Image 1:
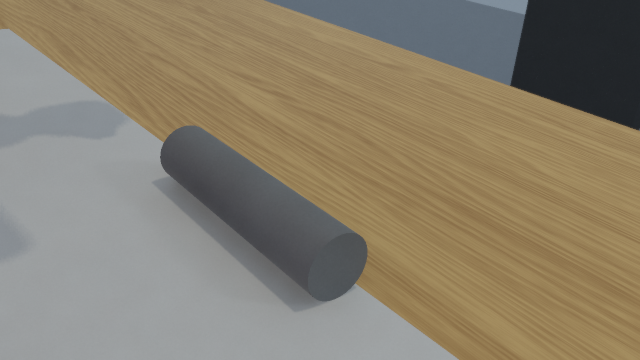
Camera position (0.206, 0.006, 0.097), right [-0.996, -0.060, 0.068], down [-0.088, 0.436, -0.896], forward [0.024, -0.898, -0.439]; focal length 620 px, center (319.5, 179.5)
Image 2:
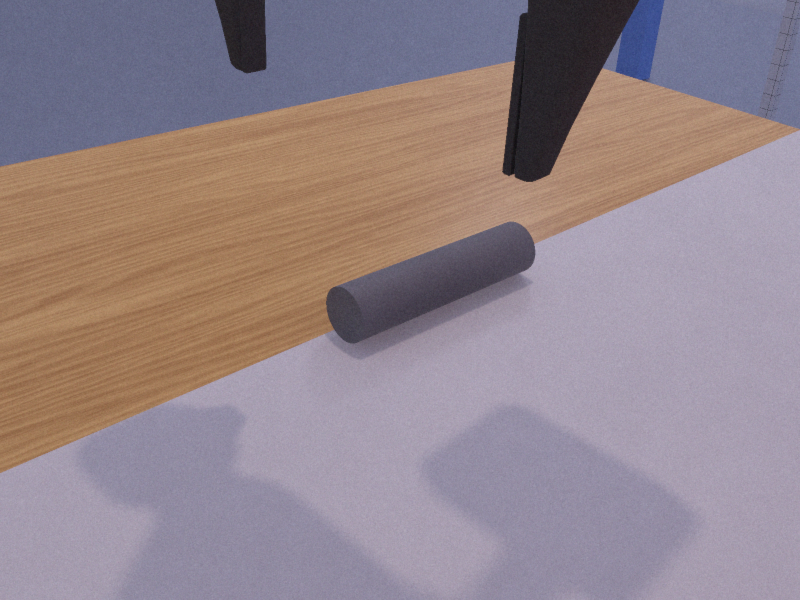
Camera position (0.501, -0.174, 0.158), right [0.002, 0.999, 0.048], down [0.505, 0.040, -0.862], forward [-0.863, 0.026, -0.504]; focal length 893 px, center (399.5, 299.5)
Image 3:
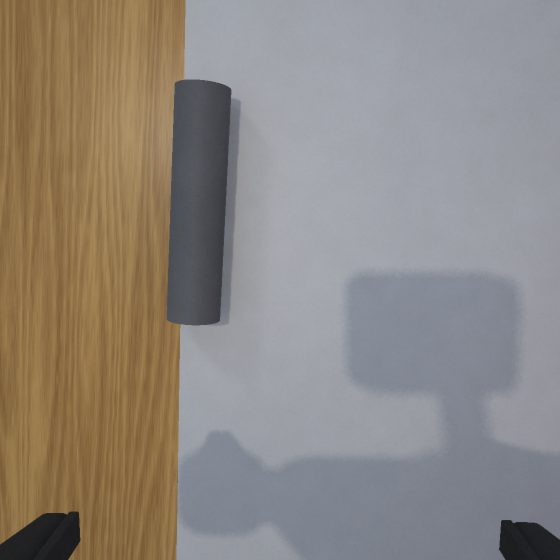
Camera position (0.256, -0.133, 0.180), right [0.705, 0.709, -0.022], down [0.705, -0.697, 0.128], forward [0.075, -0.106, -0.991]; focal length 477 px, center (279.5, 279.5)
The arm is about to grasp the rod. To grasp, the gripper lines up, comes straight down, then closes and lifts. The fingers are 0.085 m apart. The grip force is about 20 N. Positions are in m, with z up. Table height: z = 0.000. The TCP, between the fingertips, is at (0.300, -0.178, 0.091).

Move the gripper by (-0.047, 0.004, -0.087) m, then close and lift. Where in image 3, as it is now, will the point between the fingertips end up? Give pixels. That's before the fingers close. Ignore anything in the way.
(207, 289)

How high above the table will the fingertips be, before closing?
0.004 m

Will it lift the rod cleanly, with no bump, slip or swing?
Yes

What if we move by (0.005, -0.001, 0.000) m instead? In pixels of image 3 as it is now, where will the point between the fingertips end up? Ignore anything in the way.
(301, 550)
